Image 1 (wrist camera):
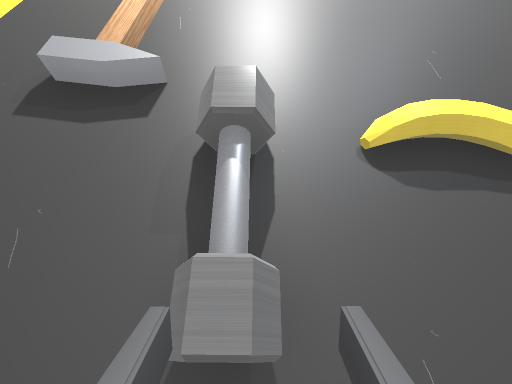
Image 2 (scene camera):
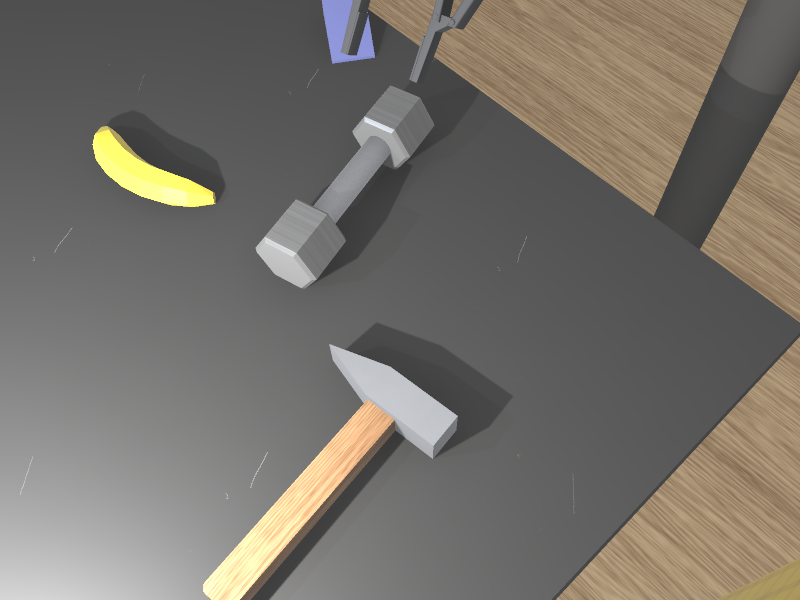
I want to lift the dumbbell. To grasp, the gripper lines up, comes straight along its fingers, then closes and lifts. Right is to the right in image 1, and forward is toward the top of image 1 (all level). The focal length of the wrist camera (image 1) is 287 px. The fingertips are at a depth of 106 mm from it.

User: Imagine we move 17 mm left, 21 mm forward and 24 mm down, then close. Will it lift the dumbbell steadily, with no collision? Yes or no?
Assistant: No
